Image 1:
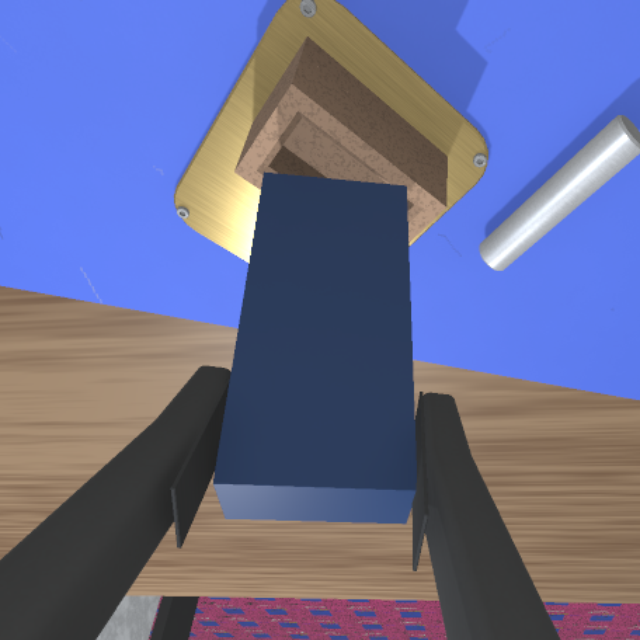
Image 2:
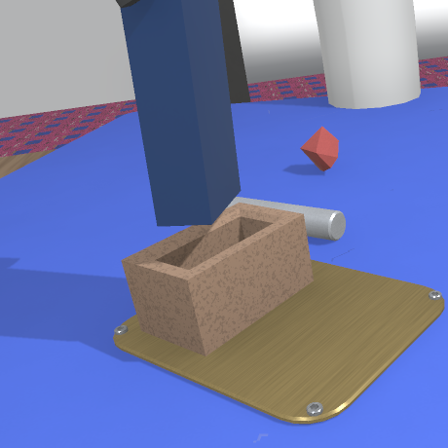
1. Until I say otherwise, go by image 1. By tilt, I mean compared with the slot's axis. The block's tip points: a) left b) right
a

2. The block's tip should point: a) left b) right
b

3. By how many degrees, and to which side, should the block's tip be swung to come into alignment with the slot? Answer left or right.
5 degrees, right

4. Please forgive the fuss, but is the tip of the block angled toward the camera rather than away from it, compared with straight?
Yes

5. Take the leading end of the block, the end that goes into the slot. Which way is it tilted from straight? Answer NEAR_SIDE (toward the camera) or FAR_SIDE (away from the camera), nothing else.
NEAR_SIDE

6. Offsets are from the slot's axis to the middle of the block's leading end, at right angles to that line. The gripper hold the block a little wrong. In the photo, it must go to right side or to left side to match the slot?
Right side

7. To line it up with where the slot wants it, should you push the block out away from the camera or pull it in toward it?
Push out

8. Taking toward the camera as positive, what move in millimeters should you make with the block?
-2.2 mm

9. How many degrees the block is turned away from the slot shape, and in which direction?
33° counterclockwise

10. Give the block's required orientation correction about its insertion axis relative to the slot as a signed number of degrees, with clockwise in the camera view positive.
33°

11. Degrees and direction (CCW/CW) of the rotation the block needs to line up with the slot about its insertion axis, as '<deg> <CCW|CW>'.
33 CW
